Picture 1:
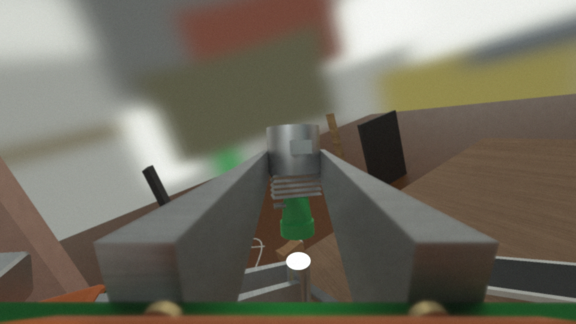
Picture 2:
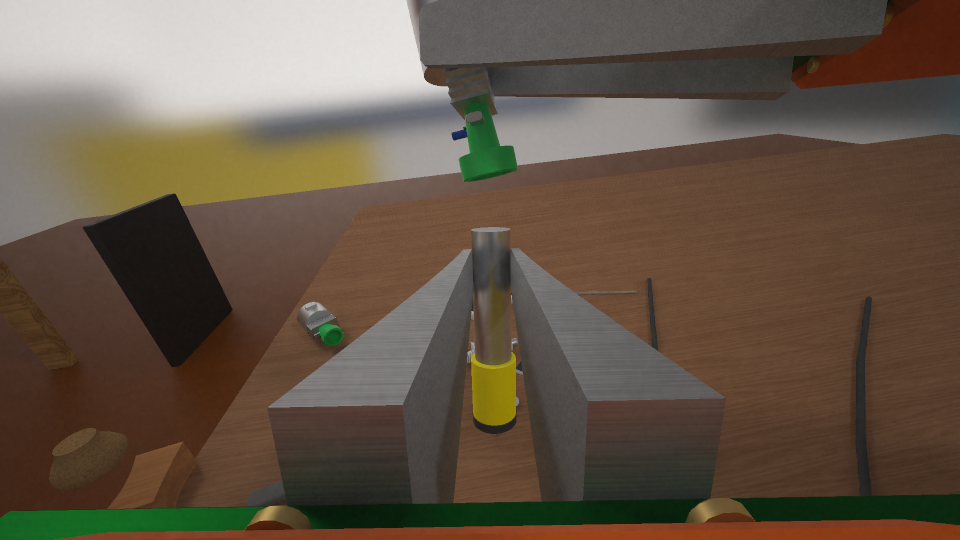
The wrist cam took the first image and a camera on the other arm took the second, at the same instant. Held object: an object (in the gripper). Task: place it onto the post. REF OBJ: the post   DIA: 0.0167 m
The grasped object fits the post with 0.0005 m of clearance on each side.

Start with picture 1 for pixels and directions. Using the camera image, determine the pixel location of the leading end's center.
(297, 233)
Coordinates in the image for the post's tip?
(298, 260)
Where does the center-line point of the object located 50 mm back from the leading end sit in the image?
(294, 159)
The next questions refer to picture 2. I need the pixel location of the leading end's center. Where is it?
(490, 175)
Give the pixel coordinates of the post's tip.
(490, 229)
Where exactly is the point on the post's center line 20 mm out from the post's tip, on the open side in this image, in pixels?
(489, 180)
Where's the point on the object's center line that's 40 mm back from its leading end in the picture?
(468, 73)
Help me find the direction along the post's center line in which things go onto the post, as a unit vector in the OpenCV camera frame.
[0.02, 0.98, 0.21]
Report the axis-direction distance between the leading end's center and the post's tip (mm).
21.9 mm
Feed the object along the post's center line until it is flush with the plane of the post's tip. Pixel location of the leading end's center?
(491, 229)
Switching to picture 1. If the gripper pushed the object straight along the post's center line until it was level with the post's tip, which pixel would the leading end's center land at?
(298, 260)
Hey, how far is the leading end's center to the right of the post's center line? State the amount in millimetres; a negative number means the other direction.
0.3
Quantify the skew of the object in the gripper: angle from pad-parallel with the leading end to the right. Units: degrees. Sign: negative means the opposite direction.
2
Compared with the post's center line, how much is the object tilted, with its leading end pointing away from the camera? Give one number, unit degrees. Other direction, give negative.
-12
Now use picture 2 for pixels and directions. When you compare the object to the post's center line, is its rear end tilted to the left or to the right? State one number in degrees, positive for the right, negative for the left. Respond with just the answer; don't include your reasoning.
-11
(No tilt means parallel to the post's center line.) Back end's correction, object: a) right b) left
a
